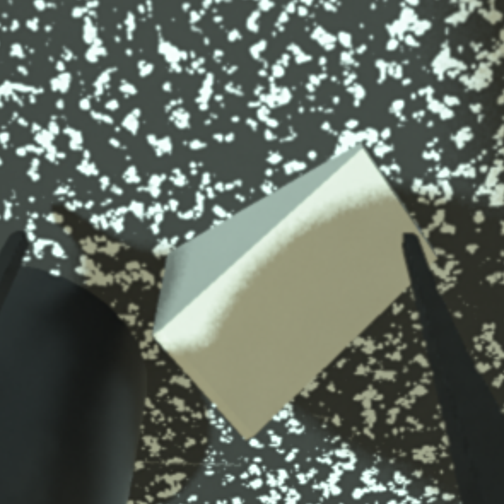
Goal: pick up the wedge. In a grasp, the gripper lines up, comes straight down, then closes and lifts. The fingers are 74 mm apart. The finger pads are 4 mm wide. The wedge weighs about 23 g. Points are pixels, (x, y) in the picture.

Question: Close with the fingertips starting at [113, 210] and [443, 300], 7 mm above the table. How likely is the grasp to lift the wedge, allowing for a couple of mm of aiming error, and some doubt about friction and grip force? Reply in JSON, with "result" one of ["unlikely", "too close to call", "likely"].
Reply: {"result": "too close to call"}
